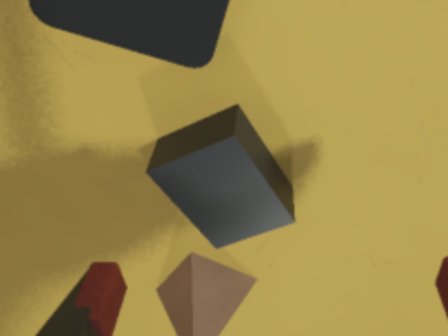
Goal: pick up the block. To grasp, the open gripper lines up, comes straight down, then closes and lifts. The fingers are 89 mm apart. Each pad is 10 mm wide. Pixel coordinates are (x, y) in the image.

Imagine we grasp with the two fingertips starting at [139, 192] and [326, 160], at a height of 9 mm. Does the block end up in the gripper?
Yes.
